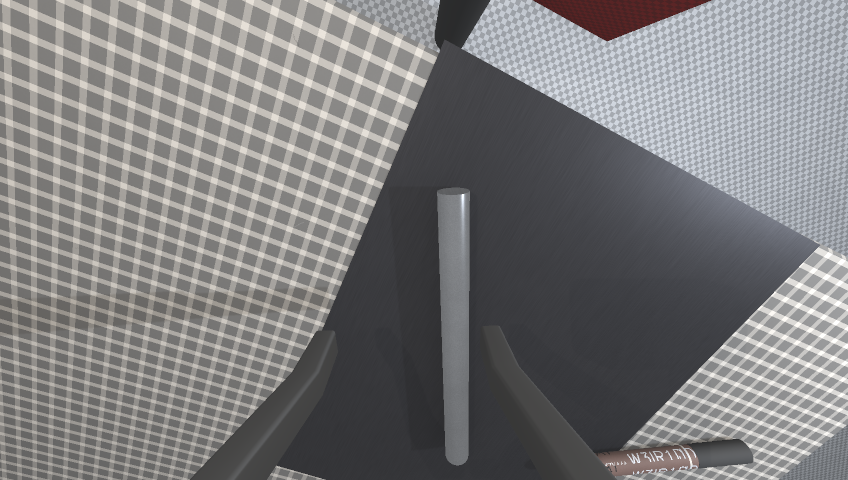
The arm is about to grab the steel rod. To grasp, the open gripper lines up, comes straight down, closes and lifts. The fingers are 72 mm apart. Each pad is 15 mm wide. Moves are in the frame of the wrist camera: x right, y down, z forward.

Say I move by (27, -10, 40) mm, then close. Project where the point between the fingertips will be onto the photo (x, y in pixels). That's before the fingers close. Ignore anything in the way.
(454, 303)

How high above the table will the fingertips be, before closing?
7 mm

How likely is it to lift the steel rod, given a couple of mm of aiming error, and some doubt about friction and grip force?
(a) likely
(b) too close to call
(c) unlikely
a
